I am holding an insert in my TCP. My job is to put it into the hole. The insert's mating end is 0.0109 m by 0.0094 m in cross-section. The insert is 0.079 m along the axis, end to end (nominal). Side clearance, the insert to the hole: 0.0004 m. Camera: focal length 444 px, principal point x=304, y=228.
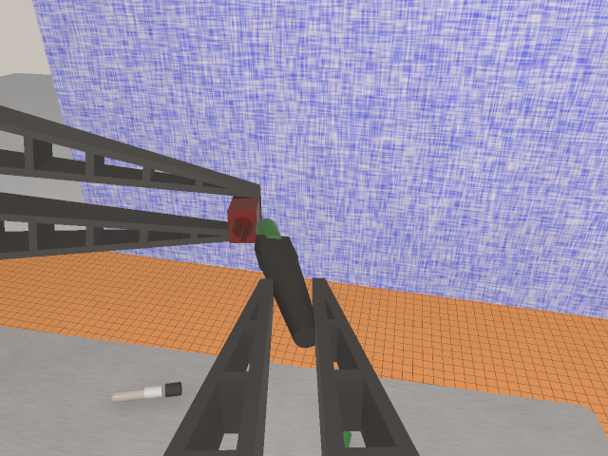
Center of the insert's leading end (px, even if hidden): x=265, y=227
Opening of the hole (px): x=242, y=227
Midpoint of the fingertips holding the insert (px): x=292, y=289
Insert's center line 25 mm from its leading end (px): x=275, y=253
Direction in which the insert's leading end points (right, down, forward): [-0.23, -0.39, 0.89]
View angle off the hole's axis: 24°
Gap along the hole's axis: 0.1 cm
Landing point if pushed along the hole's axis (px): x=266, y=226
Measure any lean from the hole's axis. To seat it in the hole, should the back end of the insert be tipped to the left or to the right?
left
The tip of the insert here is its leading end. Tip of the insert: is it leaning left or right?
Left.
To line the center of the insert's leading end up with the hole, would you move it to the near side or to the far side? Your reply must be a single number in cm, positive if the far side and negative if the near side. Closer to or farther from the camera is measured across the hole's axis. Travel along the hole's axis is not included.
0.3
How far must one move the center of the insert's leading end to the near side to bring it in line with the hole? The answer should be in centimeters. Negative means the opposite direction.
-0.3
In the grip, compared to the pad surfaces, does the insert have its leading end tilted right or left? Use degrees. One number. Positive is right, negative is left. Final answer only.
-12
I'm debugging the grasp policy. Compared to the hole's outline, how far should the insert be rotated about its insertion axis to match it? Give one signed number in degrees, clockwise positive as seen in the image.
-10°
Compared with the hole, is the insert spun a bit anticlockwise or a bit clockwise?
clockwise
